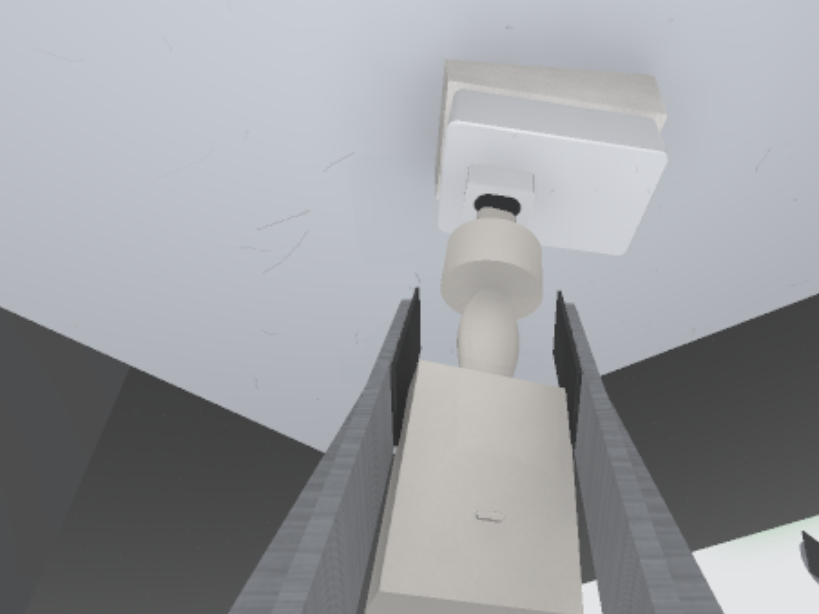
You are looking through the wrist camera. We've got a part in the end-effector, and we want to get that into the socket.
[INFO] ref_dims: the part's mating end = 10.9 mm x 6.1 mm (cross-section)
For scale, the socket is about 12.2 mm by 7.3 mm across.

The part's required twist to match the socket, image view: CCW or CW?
CCW
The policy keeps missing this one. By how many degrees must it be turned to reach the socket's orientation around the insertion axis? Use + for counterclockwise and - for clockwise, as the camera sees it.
8°
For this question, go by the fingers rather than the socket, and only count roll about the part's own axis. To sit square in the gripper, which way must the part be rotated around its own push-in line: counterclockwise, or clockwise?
It must be rotated counterclockwise, by 15 degrees.
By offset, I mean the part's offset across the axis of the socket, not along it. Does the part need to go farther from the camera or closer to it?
Closer to the camera, by 1.8 mm.
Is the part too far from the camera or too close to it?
Too far from the camera, by 1.8 mm.
